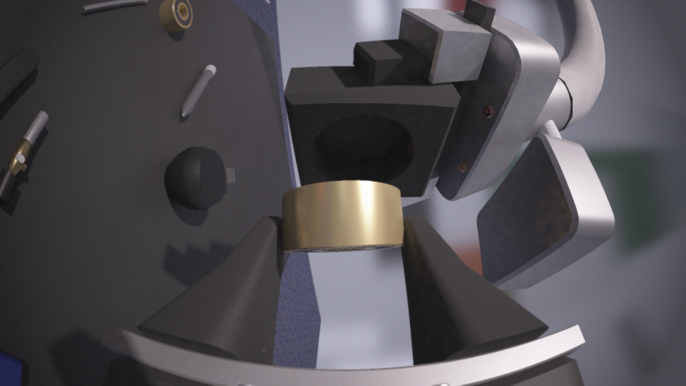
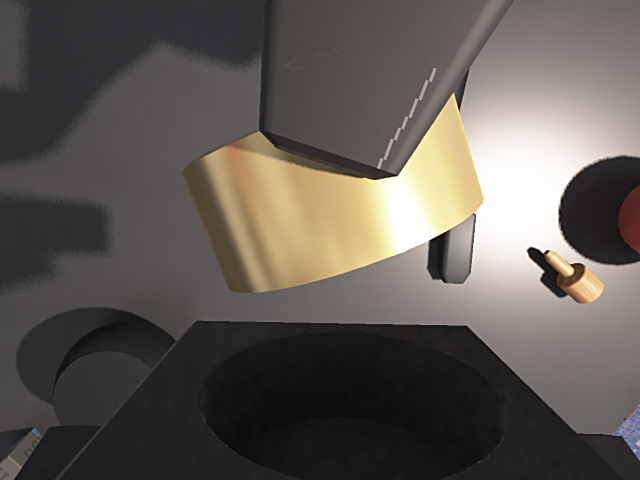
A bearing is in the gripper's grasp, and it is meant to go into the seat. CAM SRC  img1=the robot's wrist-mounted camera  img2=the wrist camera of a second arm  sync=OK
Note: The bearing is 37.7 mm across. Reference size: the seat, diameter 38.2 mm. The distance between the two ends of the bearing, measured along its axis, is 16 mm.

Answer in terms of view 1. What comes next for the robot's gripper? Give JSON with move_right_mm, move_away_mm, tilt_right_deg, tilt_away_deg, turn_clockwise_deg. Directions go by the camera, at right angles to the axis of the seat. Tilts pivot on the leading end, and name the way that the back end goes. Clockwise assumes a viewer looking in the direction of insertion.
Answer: {"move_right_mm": 8.3, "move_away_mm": 0.6, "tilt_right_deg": 0, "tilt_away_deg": -21, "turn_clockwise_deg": 0}
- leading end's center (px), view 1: (341,198)
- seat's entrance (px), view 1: (363,156)
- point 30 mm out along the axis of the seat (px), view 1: (370,230)
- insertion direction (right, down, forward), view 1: [-0.02, -0.81, 0.58]
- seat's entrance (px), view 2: (350,381)
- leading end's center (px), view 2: (350,236)
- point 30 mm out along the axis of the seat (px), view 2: (358,150)
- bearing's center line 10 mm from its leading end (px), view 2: (327,170)
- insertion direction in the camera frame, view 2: [-0.02, 0.99, 0.14]
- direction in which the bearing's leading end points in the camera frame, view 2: [0.34, 0.93, 0.16]
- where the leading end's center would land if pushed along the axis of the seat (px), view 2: (346,355)
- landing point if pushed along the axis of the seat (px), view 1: (340,156)
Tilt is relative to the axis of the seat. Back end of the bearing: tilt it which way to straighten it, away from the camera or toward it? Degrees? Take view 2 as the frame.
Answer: Away from the camera, 4°
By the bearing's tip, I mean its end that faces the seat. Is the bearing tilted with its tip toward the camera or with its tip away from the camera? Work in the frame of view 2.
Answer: It's tilted 4° with its tip away from the camera.
